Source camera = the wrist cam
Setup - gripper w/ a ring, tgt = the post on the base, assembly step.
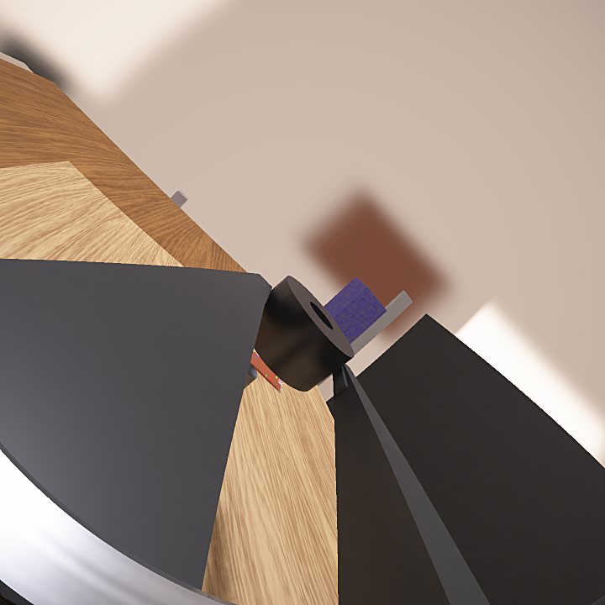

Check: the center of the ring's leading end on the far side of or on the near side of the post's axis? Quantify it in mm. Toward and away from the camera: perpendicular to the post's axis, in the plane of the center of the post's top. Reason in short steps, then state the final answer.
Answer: Leading end at [278, 350], post at [248, 368]
Gap along the axis ≈ 11.3 mm
Pushed straight on, it lands at [257, 369]
Its miss has a component of 6.3 px to the far side
Scale that way ≈ 0.96 px/mm
Offset = 6.3 / 0.96 = 6.6 mm
=> Far side, 6.6 mm

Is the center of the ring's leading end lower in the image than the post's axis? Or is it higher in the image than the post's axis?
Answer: Lower

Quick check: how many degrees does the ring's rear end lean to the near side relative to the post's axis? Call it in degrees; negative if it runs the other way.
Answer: 4

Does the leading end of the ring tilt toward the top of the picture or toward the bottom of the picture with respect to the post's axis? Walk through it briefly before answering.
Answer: Leading end at [278, 350]
20 mm back along its center line: [319, 317]
If it were straight, that would be at [318, 314]
The difference has a component of 2.7 px toward the bottom of the picture
At about 2.76 px/mm, that's 2.7 / 2.76 = 1.0 mm
Its rear end leans asin(1.0 / 20) = 3° that way, so its leading end points toward the top of the picture
=> Up
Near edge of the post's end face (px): [244, 371]
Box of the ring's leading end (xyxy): [242, 311, 311, 392]
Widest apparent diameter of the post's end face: 25 px
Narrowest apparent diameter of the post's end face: 9 px
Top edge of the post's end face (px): [240, 358]
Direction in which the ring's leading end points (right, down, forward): [-0.75, 0.63, 0.18]
